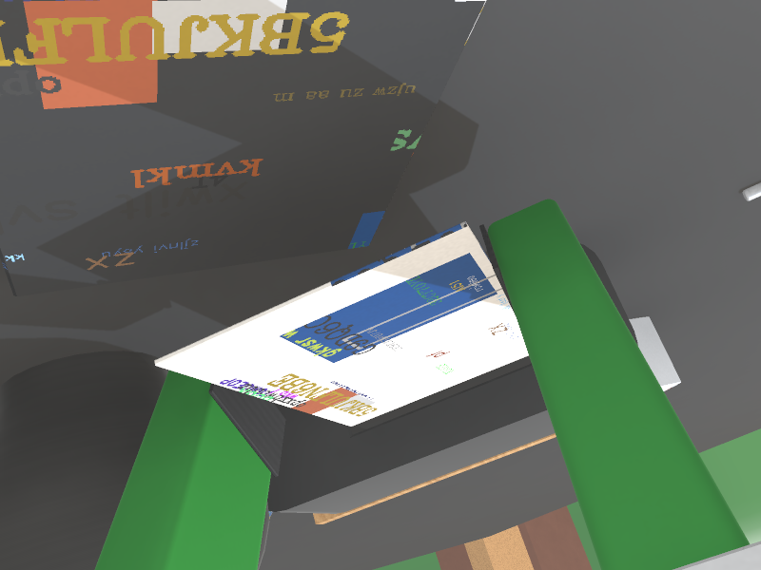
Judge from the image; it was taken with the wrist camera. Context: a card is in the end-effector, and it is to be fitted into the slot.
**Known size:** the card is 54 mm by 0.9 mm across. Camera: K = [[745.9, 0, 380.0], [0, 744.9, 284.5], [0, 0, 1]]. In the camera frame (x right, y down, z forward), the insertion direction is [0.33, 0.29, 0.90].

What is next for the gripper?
It's lined up and straight, so slide it straight in.
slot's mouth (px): (445, 390)
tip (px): (444, 387)
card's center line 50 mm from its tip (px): (380, 346)
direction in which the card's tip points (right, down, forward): [0.33, 0.28, 0.90]
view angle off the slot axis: 17°
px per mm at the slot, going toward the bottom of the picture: 3.8
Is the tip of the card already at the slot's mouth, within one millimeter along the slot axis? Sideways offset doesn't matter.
no
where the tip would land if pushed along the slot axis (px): (448, 389)
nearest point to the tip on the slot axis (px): (442, 388)
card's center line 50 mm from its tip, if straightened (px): (379, 345)
